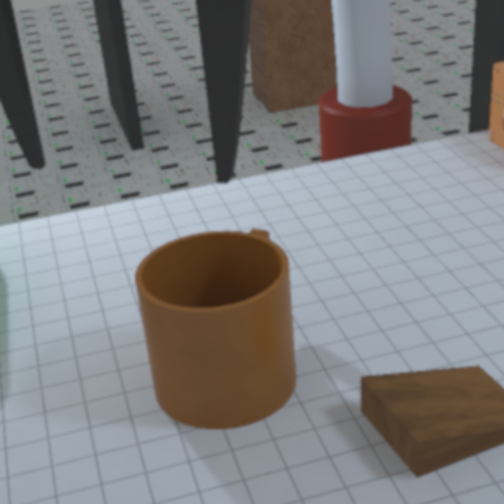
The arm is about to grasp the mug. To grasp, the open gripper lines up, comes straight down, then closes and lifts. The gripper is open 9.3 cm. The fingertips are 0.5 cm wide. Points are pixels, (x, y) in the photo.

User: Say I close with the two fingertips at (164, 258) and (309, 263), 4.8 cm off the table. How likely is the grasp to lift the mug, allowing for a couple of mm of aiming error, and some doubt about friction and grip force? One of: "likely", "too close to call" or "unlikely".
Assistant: likely
